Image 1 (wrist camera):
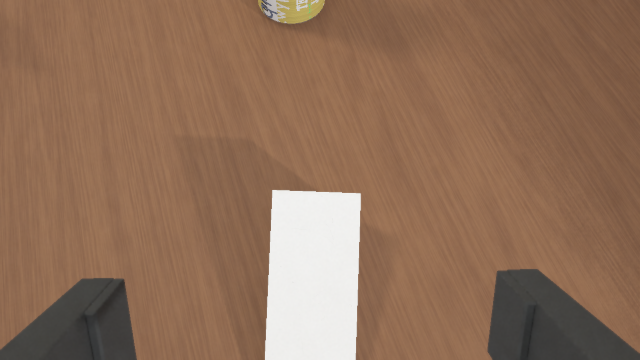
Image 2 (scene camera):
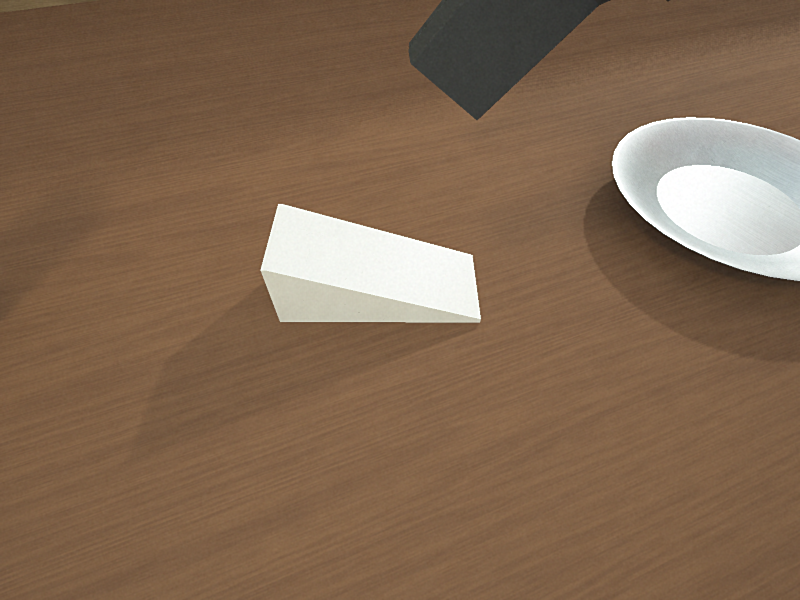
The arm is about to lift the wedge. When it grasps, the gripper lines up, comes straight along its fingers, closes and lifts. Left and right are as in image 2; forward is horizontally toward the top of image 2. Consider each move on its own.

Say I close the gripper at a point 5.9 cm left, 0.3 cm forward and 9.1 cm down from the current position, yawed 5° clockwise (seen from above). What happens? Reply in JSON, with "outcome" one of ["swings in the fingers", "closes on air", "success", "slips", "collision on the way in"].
{"outcome": "closes on air"}

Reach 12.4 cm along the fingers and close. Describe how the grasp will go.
It's held firmly, and lifts cleanly.

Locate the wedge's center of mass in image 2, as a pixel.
(351, 271)

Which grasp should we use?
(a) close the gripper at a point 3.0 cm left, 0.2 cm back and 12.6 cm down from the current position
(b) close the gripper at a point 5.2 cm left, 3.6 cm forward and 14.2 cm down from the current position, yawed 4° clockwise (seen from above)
(a)

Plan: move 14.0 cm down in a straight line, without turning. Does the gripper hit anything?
Yes.

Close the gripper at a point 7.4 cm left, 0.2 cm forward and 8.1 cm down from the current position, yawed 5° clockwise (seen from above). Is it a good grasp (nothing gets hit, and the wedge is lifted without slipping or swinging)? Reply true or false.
false

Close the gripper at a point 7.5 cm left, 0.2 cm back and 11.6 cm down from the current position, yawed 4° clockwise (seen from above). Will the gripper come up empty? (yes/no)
no

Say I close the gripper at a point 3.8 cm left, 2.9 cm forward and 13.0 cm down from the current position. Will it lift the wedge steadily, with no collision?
No

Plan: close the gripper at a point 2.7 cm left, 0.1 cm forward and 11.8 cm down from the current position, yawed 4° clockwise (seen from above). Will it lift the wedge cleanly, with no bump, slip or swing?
Yes.

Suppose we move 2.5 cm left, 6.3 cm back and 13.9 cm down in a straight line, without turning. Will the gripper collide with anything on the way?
Yes.

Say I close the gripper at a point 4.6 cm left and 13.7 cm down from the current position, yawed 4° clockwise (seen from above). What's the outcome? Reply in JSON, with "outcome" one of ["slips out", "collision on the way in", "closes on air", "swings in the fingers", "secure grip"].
{"outcome": "collision on the way in"}

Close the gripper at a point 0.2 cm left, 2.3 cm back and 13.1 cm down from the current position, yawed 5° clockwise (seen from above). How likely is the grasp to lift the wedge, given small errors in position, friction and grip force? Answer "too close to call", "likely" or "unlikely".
too close to call
